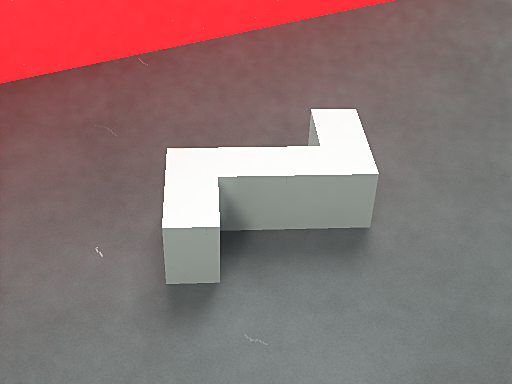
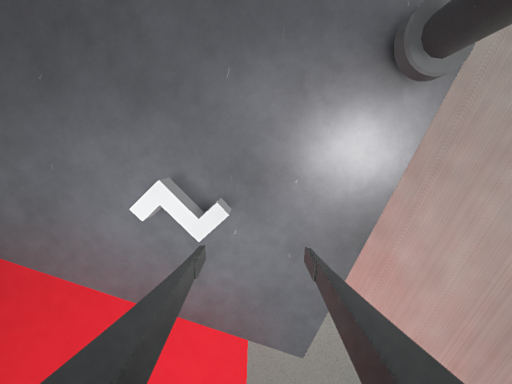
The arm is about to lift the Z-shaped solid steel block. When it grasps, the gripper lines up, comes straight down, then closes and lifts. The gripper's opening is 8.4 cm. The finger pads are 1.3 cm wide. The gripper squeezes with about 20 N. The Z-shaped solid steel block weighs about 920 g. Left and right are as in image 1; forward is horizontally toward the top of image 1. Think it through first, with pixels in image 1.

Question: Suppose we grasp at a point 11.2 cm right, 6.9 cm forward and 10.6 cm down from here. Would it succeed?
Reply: Open fingertips: (308, 230) and (408, 149)
Their height above the table: 2.1 cm
Way in: clear.
The fingers overlap it by 1.0 cm from their tips.
They meet a corner or a slope.
That's too steep for friction to hold.
Answer: No
